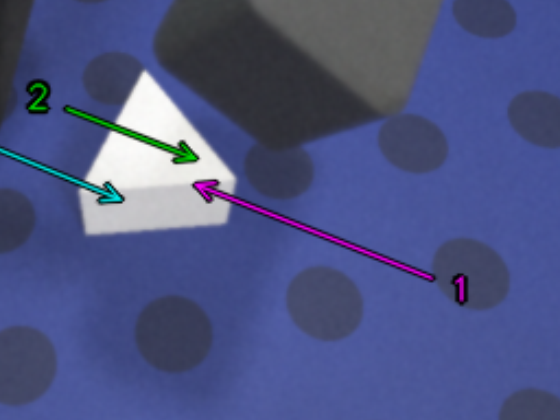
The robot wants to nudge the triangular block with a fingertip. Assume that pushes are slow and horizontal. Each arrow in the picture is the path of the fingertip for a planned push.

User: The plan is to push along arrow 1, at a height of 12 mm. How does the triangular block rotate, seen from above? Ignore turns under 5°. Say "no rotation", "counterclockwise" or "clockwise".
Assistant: no rotation
